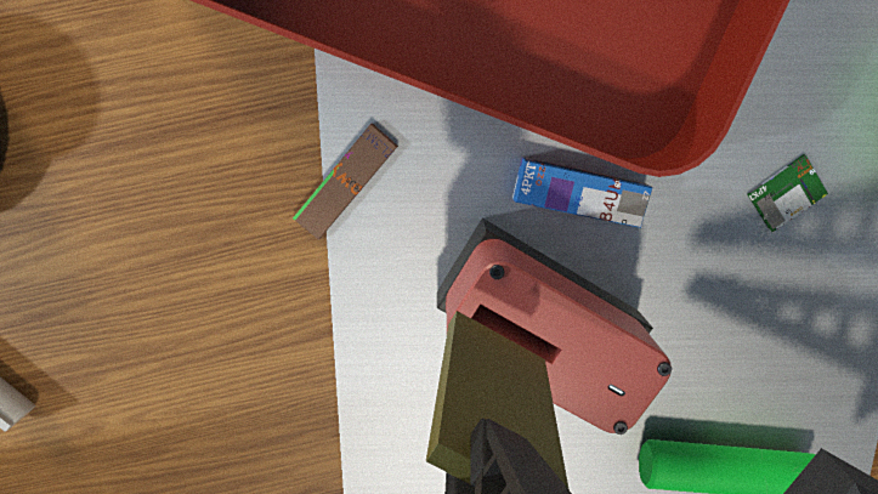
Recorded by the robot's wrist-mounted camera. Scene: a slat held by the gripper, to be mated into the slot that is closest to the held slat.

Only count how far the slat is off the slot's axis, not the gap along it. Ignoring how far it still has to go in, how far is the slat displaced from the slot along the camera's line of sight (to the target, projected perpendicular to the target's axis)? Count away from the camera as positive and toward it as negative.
-7.9 mm
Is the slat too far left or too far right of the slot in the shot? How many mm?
Left, 8.2 mm
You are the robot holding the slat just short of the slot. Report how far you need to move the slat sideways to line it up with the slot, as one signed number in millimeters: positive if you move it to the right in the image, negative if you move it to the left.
+8.2 mm
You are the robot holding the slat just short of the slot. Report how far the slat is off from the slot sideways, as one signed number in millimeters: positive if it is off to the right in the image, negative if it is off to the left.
-8.2 mm
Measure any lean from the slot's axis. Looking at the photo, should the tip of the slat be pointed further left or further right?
It should be pointed further left.
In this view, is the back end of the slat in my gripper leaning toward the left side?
Yes
